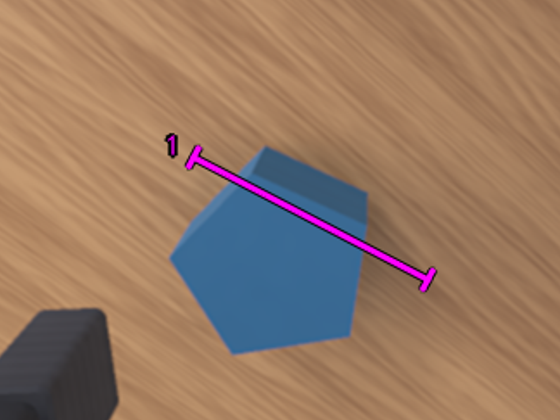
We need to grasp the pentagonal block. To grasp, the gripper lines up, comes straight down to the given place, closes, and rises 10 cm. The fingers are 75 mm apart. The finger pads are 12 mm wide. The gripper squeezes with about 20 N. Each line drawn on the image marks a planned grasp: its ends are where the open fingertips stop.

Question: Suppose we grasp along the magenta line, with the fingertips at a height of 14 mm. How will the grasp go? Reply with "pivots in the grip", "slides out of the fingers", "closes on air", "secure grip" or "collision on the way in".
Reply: secure grip
